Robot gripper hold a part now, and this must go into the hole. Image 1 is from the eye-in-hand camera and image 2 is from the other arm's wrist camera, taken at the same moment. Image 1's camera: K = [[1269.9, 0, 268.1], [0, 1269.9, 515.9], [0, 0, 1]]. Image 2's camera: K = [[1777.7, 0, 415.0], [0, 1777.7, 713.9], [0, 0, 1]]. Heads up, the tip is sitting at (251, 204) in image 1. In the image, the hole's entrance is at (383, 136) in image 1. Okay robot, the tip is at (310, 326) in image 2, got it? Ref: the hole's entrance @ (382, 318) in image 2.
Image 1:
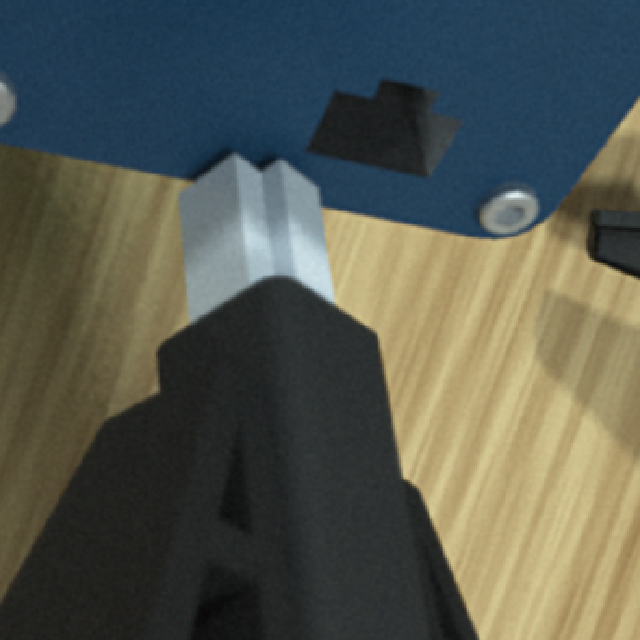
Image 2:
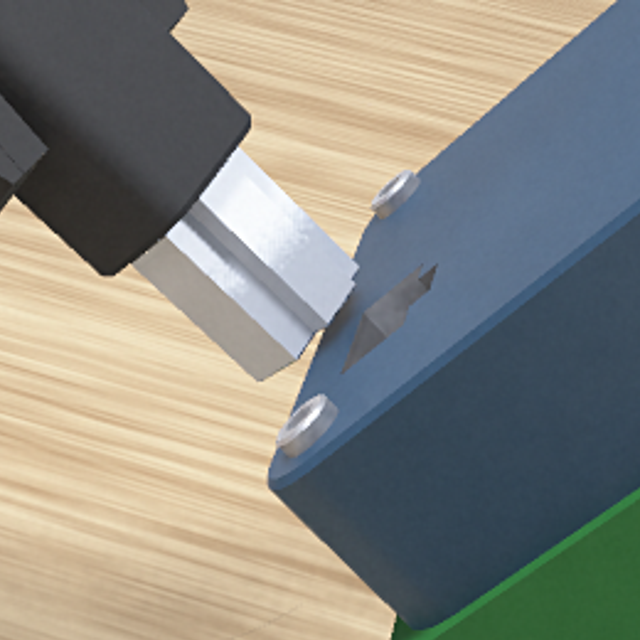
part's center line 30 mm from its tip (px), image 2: (41, 68)
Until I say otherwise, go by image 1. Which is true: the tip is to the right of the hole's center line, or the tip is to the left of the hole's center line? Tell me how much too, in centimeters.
left, 1.22 cm
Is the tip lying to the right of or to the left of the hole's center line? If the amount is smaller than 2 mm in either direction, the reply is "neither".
left
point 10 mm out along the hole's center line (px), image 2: (296, 226)
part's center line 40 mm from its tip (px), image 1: (300, 619)
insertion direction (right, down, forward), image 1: [-0.09, -0.86, 0.51]
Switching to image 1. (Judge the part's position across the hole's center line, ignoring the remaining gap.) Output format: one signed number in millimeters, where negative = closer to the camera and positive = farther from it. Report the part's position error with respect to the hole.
4.0
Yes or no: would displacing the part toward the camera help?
Yes
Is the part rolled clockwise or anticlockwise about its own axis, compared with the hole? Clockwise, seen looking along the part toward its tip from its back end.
clockwise
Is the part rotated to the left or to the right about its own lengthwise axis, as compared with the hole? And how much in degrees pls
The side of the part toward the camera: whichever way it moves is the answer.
right, 29°
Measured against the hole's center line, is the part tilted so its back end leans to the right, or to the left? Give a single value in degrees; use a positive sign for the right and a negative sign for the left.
0
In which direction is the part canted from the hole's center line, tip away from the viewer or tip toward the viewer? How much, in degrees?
toward, 2°
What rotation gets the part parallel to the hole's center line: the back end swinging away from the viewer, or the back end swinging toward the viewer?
toward
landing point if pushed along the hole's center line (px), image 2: (321, 337)
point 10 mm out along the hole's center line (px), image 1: (400, 223)
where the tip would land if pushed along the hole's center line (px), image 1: (250, 193)
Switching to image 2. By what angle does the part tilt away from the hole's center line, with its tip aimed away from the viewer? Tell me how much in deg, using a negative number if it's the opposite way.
0
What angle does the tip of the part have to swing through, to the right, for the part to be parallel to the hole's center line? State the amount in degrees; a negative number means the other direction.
-2
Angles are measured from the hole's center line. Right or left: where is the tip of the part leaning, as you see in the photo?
right
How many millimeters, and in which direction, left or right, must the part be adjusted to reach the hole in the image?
4.8 mm, right
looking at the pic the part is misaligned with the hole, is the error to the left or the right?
to the left
